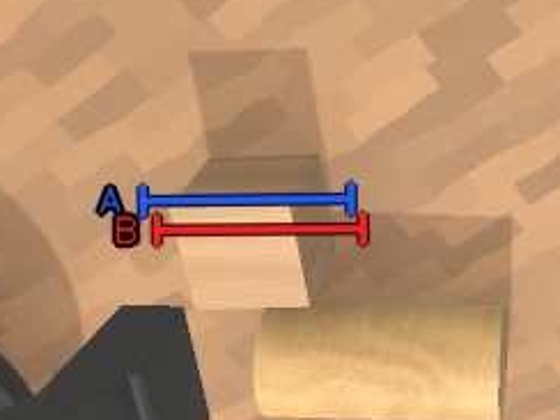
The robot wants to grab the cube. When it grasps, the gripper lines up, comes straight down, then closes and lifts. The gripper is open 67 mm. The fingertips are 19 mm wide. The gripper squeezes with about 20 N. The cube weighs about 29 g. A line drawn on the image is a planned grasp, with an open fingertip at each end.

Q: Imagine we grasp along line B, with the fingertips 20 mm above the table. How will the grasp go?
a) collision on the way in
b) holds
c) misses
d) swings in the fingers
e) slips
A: b
